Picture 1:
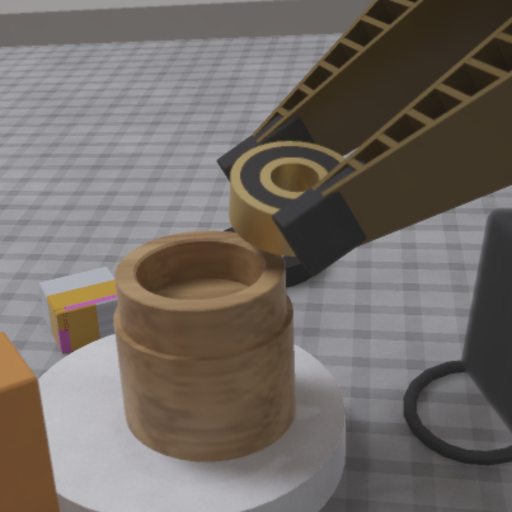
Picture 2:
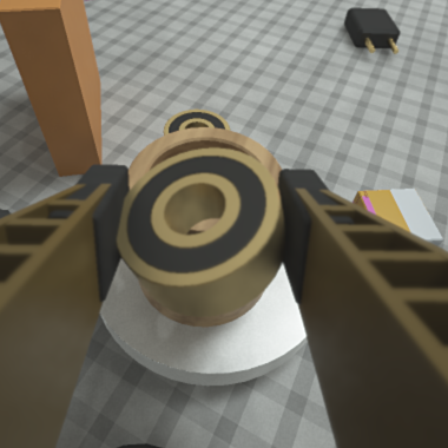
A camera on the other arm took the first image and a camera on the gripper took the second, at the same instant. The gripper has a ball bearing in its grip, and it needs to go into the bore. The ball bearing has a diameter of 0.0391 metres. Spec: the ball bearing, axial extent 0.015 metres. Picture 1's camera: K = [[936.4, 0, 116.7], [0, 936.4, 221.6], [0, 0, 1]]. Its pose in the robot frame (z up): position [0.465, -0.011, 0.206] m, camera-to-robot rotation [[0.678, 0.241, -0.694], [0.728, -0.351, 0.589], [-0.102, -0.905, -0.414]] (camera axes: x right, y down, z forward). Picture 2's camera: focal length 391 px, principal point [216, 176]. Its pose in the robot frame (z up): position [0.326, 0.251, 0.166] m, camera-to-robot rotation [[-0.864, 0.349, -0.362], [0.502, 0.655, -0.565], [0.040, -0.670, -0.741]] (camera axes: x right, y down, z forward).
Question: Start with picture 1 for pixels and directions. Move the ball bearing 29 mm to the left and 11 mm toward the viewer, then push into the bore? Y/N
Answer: No. Swing the ball bearing's back end 5° to the left and 15° away from the viewer, pivoting on its lower end. Then make that move, and slide it straight in.
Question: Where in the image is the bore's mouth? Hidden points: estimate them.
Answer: [199, 267]
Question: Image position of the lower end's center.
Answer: [290, 215]
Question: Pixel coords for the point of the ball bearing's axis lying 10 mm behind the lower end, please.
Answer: [293, 190]
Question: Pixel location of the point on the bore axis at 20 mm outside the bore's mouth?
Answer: [194, 208]
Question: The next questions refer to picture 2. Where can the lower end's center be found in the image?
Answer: [210, 242]
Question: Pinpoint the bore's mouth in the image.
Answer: [206, 179]
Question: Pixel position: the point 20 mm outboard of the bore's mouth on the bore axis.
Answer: [207, 134]
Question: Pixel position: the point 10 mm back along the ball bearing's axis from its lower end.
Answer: [200, 220]
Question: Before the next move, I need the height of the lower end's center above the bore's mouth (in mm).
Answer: 11
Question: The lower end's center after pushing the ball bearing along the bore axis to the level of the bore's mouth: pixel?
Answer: [209, 263]
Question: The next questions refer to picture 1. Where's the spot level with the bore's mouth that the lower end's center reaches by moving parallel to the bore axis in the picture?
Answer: [291, 246]
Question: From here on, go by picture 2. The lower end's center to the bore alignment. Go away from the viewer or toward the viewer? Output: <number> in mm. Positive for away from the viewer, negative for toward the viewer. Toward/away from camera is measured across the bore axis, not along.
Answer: 31
